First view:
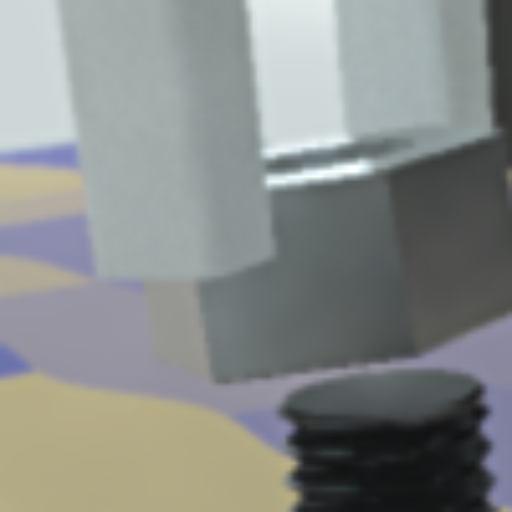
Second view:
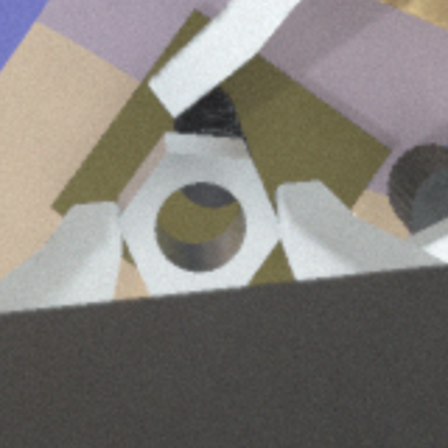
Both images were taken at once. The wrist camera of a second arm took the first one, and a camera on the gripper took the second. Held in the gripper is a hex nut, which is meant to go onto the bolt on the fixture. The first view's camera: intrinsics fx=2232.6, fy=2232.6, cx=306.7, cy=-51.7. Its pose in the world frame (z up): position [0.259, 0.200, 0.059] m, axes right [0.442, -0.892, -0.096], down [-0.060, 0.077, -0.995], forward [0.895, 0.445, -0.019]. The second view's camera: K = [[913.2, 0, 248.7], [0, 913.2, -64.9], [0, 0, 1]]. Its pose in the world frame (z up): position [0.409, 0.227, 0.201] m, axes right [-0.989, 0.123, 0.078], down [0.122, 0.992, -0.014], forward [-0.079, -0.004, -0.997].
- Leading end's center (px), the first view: (341, 334)
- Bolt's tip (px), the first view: (381, 391)
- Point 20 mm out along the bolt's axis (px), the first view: (355, 122)
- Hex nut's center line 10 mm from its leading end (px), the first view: (319, 205)
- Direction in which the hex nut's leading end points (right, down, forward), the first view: [0.16, 0.99, 0.01]
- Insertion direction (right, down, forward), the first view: [0.10, 1.00, 0.02]
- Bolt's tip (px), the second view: (213, 169)
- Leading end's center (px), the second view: (196, 201)
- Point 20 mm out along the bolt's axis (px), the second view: (218, 196)
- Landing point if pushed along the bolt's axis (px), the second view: (196, 196)
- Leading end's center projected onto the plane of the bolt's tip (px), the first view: (345, 377)
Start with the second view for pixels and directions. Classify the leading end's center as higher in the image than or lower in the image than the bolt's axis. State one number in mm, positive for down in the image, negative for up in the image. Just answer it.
5.3
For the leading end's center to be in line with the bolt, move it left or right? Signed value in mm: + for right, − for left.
3.4
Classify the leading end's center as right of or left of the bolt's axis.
Left
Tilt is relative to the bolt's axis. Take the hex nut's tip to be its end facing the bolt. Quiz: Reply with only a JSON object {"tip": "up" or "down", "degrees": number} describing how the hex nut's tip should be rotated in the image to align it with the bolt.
{"tip": "down", "degrees": 3}
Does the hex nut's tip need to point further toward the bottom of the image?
Yes
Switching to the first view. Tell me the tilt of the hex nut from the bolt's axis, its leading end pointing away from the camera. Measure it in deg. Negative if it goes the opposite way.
0
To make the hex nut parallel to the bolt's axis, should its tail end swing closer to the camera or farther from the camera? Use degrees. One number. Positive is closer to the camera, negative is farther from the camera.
0
